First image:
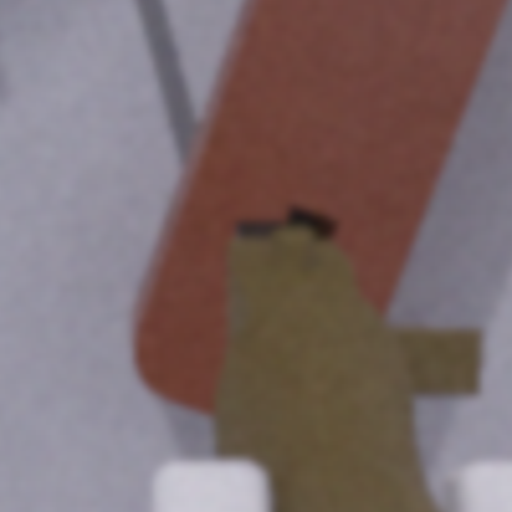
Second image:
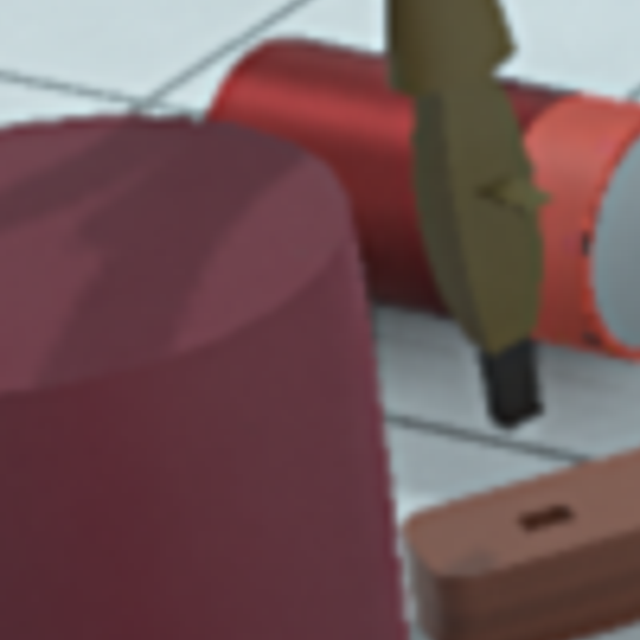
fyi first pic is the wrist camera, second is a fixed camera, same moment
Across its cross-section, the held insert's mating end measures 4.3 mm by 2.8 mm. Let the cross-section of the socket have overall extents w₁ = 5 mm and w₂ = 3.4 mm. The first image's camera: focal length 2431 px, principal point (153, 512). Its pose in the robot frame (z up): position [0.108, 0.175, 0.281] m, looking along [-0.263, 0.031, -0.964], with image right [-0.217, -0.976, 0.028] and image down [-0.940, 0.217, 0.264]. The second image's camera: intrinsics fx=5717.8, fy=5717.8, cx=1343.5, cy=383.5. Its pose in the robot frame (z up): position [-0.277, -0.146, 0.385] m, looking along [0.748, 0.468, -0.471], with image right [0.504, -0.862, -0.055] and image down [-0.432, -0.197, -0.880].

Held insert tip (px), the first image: (257, 255)
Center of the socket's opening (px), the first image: (302, 248)
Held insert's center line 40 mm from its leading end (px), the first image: (319, 438)
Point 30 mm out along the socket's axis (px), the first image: (352, 339)
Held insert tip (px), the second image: (517, 419)
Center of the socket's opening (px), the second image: (544, 518)
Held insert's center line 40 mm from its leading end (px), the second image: (447, 37)
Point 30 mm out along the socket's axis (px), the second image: (505, 232)
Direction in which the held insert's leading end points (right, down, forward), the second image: [0.08, 0.86, 0.50]
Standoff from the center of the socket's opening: 9 mm
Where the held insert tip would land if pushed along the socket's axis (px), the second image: (528, 502)
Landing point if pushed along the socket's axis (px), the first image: (247, 233)

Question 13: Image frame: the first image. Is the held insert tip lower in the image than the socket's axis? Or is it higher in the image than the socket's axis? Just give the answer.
Higher

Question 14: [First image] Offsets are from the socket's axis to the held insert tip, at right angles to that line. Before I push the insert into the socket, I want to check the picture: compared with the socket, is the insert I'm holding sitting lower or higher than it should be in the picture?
higher

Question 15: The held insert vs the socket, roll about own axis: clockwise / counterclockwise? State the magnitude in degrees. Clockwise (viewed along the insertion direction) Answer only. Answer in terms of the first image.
Counterclockwise, 19°

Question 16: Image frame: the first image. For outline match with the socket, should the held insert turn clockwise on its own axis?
Yes

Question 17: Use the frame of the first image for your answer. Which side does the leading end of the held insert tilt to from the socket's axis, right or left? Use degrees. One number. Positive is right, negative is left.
0

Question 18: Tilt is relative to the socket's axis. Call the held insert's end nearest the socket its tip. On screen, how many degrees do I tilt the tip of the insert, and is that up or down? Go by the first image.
3°, down
